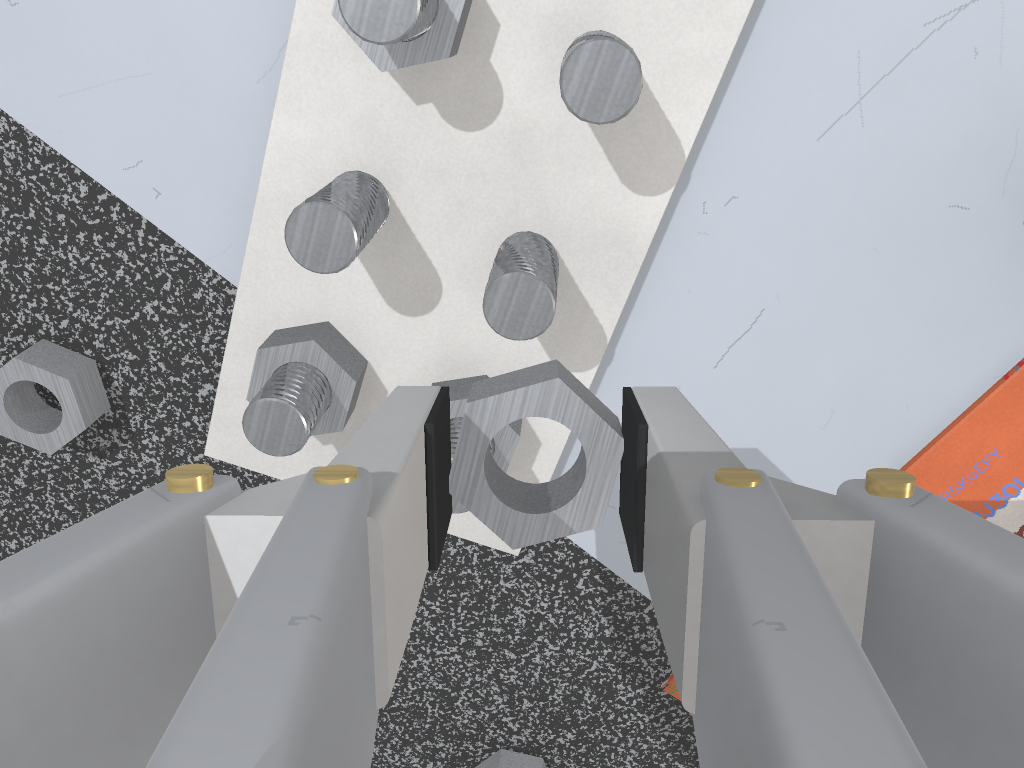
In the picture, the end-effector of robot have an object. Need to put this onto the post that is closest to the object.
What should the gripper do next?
Swing the object's back end 11.0° away from the viewer, pivoting on its leading end. Shift the object 6 mm to the left and 10 mm toward the viewer. Then guide it straight on.
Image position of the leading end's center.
(535, 439)
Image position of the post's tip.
(518, 307)
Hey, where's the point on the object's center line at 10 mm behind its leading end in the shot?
(535, 458)
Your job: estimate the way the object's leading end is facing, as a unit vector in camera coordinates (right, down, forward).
[0.03, -0.24, 0.97]
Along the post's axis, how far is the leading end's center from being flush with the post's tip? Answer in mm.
38 mm
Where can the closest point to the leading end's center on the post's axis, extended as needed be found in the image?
(504, 383)
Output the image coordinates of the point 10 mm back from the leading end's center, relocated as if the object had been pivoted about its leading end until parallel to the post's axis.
(532, 469)
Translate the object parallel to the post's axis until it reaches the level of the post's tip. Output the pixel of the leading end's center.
(543, 354)
